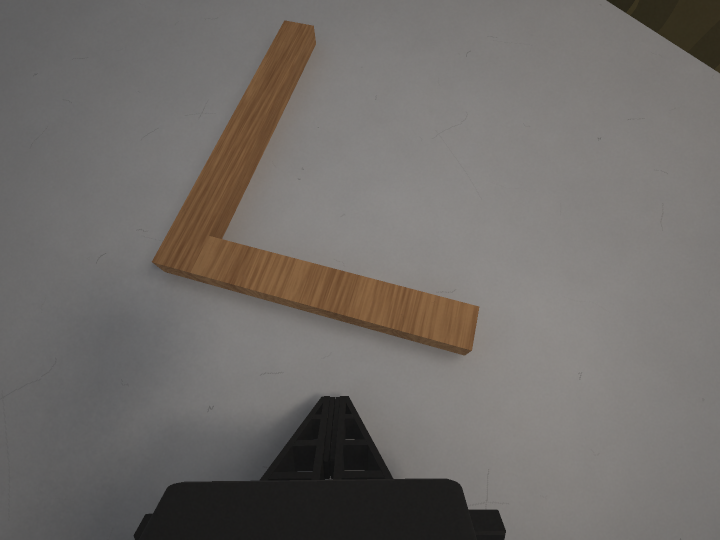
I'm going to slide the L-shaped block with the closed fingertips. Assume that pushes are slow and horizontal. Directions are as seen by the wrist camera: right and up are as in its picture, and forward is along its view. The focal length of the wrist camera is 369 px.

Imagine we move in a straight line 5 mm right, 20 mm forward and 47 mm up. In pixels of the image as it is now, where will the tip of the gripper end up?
(350, 277)

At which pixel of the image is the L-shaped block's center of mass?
(280, 194)

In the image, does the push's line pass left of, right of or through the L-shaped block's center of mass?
Right of it

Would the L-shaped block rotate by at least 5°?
Yes
